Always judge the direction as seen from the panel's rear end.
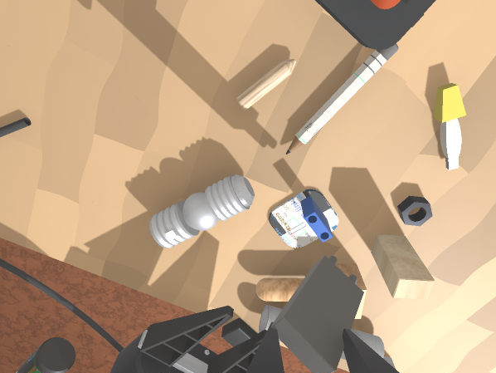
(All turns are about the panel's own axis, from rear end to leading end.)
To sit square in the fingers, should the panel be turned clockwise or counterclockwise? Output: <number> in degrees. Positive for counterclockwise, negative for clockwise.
32
